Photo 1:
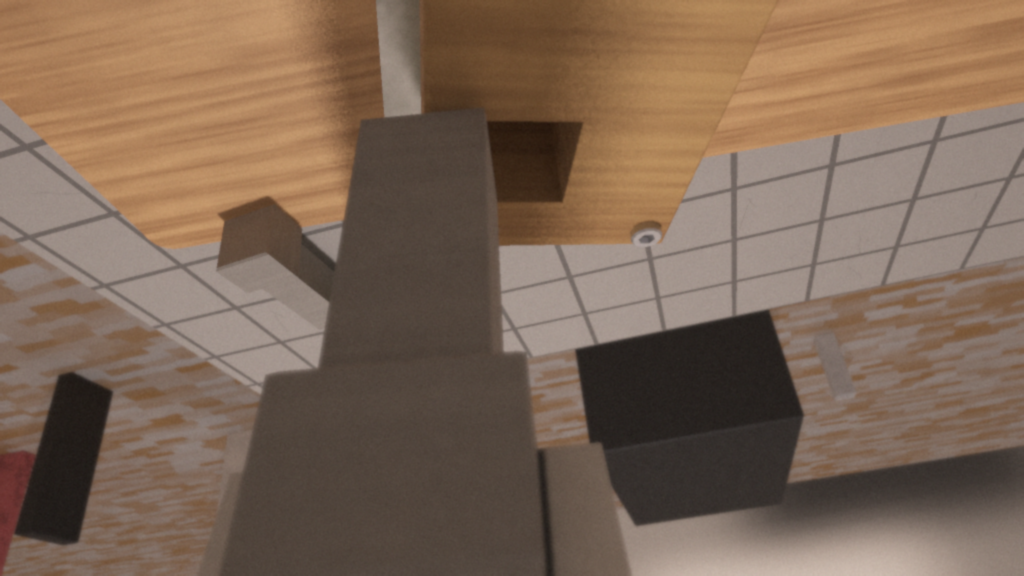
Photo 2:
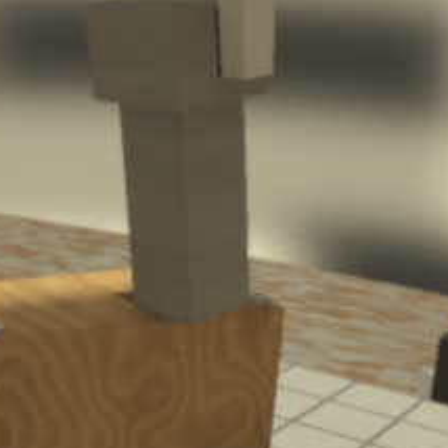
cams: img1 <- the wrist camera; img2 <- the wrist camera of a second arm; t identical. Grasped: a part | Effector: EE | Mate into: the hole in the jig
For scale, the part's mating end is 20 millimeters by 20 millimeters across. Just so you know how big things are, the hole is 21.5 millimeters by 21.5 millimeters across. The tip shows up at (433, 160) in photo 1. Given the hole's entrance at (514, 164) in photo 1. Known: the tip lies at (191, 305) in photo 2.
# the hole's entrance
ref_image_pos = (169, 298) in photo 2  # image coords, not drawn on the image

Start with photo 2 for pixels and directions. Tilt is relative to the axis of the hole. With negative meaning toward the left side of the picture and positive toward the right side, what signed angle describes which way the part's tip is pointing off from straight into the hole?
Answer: +5.5°
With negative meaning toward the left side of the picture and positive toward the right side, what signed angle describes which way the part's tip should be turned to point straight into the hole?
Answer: -5.5°
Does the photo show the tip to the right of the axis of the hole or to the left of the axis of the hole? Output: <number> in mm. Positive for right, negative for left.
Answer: 5.8
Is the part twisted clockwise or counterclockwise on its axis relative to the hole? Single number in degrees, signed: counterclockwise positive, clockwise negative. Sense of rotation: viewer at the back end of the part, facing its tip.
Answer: 10.1
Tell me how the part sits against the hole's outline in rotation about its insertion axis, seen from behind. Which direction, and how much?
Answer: Counterclockwise, 10.1 degrees
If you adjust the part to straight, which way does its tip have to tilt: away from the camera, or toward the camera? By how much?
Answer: Toward the camera, 8.4 degrees
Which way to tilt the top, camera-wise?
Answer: Away from the camera.
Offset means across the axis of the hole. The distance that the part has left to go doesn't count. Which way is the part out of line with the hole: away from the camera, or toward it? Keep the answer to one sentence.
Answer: It is out of line toward the camera.
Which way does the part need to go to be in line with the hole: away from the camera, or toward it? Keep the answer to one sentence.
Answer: It needs to go away from the camera.
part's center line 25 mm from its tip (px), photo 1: (427, 265)
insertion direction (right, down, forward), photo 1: [-0.09, -0.85, 0.53]
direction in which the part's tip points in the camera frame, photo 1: [-0.04, -0.75, 0.66]
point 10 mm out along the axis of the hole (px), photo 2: (171, 261)
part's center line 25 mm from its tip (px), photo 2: (187, 207)
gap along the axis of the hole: 2.2 mm
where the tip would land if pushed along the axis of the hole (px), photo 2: (190, 314)
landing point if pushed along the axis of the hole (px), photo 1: (432, 150)
